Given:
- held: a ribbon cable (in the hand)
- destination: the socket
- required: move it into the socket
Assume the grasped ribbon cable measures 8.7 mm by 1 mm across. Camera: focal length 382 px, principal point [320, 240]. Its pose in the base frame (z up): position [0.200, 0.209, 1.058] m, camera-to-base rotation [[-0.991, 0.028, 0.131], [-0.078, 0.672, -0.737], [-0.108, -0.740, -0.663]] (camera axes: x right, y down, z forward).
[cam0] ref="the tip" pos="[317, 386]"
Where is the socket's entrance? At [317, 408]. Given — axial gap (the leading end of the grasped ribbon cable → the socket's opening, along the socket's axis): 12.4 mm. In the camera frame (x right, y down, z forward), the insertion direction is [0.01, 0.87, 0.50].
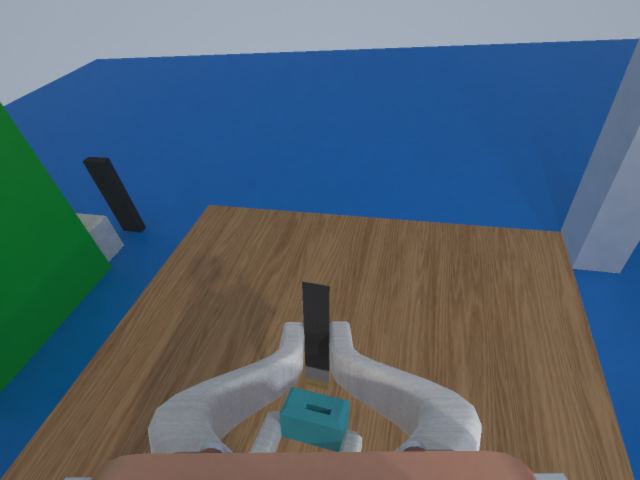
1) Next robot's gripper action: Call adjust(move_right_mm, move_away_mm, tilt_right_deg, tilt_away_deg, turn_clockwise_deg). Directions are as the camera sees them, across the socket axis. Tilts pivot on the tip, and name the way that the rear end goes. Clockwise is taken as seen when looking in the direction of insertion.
adjust(-0.1, -0.1, 0, 0, 0)

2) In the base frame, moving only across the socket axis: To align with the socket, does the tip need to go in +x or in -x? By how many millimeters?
0.1 mm +x

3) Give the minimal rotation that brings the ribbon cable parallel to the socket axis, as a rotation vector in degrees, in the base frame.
[0, 0, 0]

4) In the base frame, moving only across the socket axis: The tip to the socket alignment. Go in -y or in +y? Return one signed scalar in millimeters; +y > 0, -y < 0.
0.1

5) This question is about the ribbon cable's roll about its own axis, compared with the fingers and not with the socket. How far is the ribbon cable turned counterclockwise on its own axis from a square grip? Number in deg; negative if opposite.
-16

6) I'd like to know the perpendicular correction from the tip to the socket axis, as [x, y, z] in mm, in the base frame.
[0.1, 0.1, 0.0]

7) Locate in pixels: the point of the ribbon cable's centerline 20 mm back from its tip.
[316, 347]

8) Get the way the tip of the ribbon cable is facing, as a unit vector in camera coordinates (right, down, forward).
[0.01, 0.87, 0.50]

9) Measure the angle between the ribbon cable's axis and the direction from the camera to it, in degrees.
39

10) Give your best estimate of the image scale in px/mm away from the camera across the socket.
2.3

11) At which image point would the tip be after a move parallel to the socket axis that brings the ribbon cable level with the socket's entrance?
[318, 408]

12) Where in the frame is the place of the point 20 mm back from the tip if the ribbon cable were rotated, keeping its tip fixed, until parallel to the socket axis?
[316, 347]

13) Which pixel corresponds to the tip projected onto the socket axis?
[317, 386]

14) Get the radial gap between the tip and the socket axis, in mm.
0.1
